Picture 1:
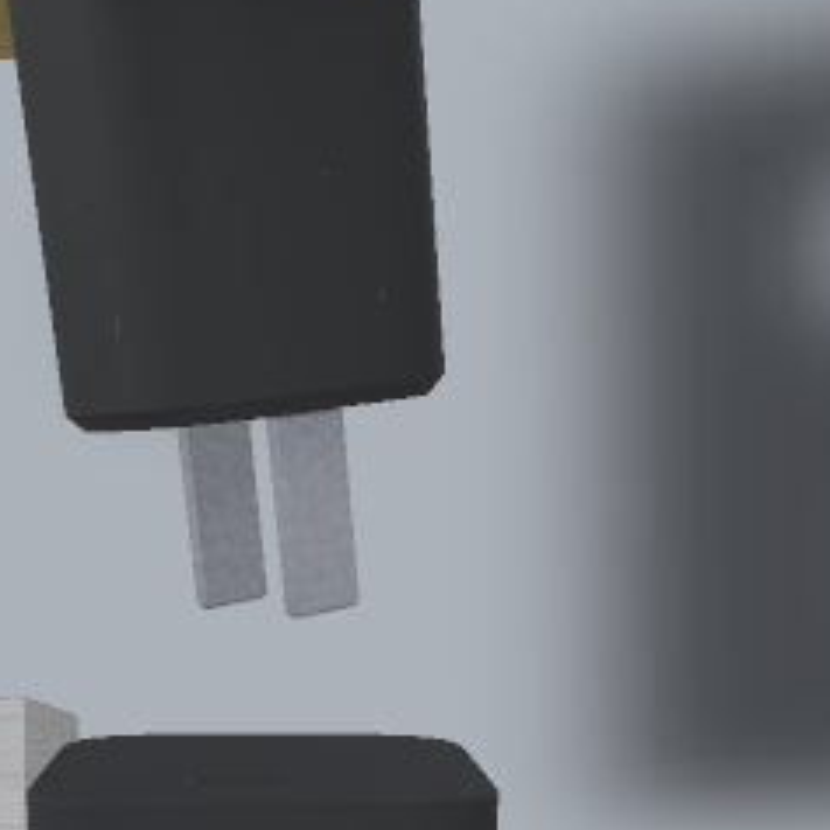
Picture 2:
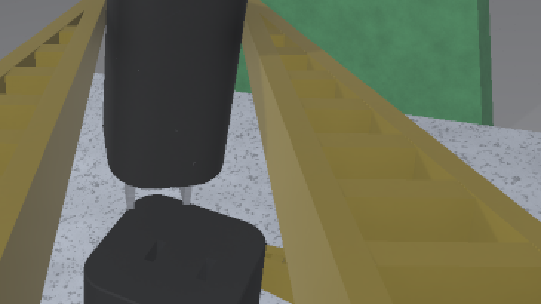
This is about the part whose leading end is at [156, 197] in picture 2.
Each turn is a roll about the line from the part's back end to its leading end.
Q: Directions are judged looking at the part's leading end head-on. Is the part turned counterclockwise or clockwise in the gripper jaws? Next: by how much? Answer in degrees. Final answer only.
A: clockwise, 11°
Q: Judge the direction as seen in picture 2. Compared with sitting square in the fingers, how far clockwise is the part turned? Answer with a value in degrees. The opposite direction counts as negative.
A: -11
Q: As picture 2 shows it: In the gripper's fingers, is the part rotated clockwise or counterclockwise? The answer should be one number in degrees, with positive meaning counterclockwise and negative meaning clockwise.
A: 11
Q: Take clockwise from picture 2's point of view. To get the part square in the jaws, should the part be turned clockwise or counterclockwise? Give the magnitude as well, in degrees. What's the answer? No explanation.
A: clockwise, 11°
